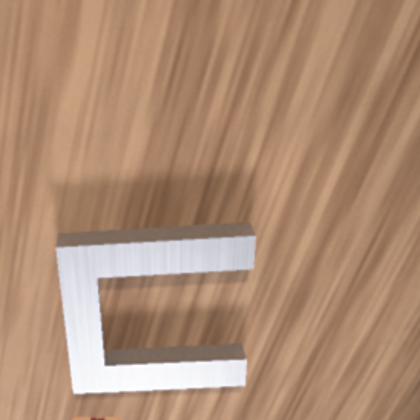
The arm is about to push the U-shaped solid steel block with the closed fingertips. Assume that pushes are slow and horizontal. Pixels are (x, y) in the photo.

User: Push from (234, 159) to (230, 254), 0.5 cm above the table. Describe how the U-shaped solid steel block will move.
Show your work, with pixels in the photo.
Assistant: In the photo, it goes mostly down.
The center of mass is at (139, 314).
The push's line passes right of the center of mass.
Pushing down, right of the center of mass, turns it clockwise.
Answer: It slides, and turns clockwise by about 10° (seen from above).
